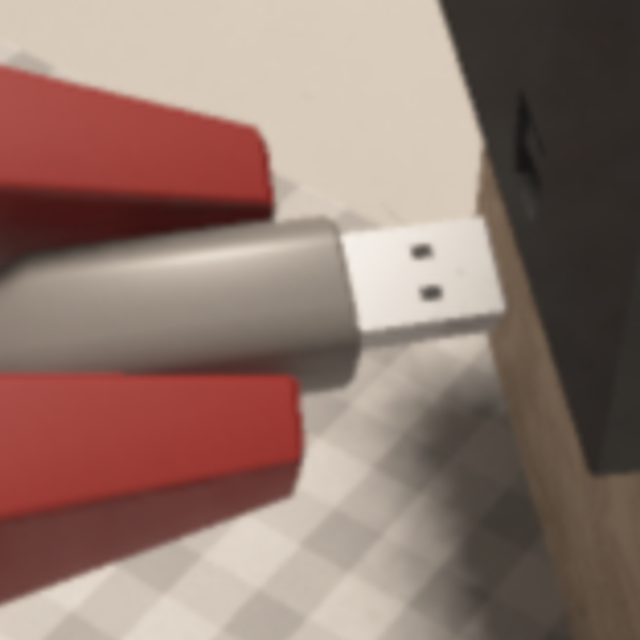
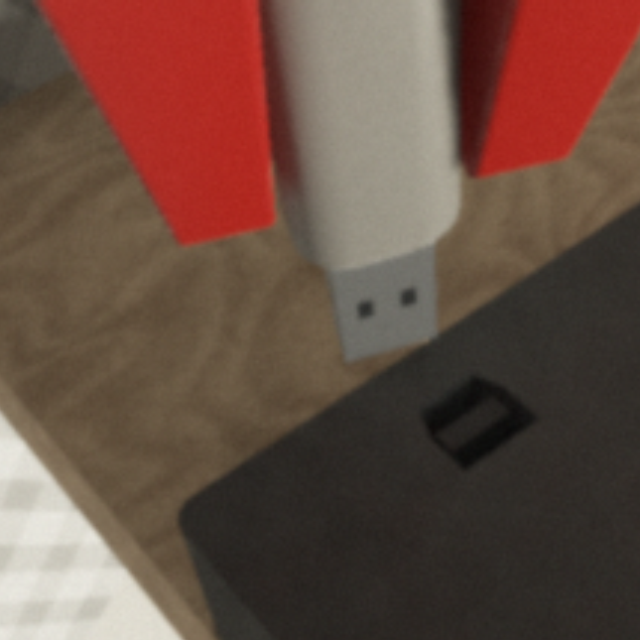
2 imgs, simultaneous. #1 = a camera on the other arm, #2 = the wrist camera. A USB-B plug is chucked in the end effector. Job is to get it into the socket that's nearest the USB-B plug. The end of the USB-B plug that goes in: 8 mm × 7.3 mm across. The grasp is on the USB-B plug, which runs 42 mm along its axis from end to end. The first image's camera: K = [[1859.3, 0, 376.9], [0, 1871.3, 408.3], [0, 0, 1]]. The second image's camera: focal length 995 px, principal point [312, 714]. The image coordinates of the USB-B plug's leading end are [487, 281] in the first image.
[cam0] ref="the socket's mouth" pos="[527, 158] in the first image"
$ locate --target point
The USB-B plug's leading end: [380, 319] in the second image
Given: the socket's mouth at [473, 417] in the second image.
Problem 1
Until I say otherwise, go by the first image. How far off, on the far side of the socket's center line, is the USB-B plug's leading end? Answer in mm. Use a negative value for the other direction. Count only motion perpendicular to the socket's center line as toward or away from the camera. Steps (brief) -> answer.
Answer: The first image: leading end at [487, 281], socket at [527, 158]
The second image: leading end at [380, 319], socket at [473, 417]
Let g be the gap along the axis, d the offset away from the first image's camera, and s the offset downward in the first image
s ≈ 9.2 mm
In the first image it looks 3.8 mm out along the axis: 0.97 g + 0.23 d - 0.01 s = 3.8
In the second image it looks 7.6 mm out along the axis: 0.64 g + 0.77 d + 0.04 s = 7.6
Solving: g = 2.2 mm, d = 7.5 mm
Final answer: +7.5

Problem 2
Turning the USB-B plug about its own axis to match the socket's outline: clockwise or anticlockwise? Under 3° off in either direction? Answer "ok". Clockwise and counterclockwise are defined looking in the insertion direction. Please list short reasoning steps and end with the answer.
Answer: Across its leading end, its midline runs from [476, 236] to [498, 327]
Matched to the socket, that would run from [473, 248] to [501, 315]
So it's rolled about 24° clockwise
Final answer: anticlockwise

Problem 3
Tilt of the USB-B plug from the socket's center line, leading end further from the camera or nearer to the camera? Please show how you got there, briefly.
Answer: If it were straight, the USB-B plug would be seen about 78° from end-on
It's seen about 75° from end-on
Its rear end leans 78 - 75 = 3° nearer to the camera, so its leading end points further from the camera
Final answer: further

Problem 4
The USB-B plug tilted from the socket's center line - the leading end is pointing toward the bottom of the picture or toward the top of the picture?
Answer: up
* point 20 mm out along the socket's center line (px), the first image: [264, 178]
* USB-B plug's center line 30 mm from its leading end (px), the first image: [113, 333]
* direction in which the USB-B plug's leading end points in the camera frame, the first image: [0.97, -0.14, 0.20]
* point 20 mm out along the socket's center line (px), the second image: [494, 215]
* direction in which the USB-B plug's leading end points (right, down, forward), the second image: [0.14, 0.34, 0.93]
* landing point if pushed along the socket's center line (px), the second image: [381, 337]
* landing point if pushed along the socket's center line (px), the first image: [513, 279]

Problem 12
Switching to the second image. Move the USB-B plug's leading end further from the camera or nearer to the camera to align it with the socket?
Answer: nearer

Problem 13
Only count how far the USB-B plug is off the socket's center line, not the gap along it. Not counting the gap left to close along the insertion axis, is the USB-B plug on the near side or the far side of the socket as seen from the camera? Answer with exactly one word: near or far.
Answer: far
